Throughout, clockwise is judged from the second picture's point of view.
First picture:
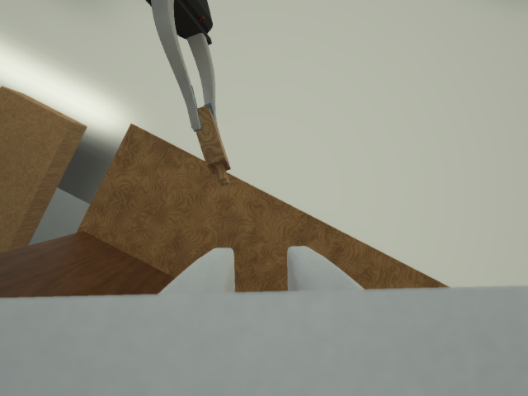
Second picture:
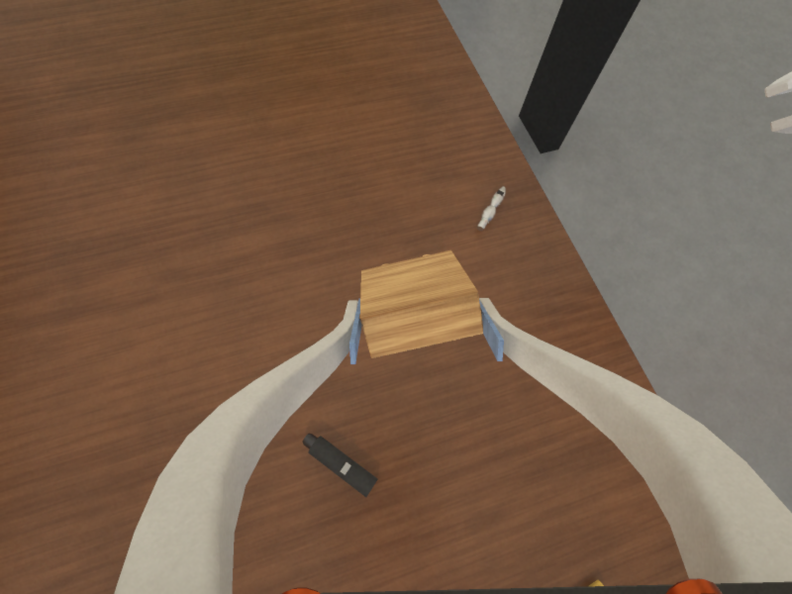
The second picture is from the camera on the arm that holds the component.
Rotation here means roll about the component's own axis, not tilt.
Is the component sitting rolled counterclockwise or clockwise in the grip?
Counterclockwise

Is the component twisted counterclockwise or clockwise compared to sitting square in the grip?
Counterclockwise
